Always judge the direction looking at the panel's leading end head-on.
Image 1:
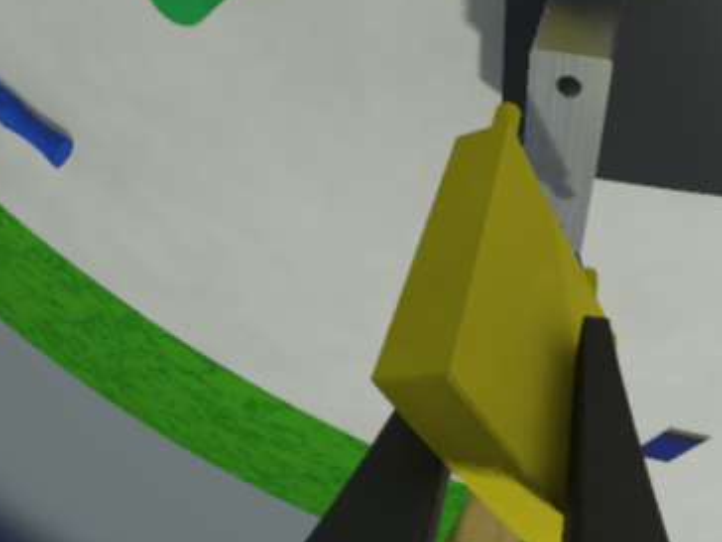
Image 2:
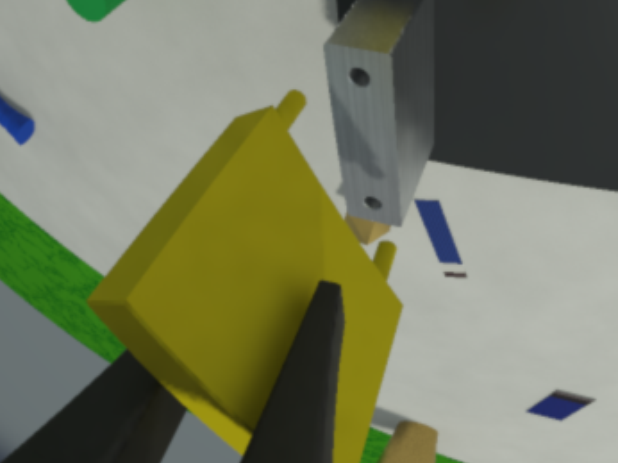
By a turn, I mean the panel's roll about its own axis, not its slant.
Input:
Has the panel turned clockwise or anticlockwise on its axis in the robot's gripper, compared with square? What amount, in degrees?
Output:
27° clockwise
